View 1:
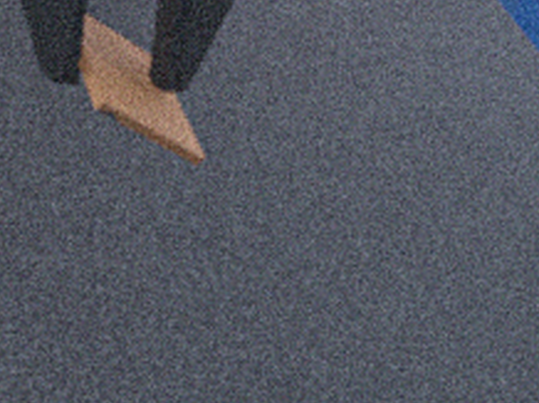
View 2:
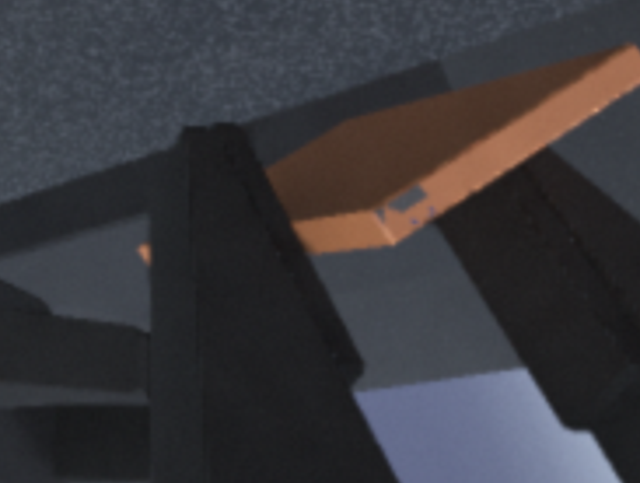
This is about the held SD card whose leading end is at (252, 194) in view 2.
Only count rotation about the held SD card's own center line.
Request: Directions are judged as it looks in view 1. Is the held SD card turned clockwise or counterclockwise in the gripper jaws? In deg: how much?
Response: 26 degrees clockwise

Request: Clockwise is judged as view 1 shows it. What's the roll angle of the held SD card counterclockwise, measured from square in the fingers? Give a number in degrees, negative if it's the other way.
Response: -26
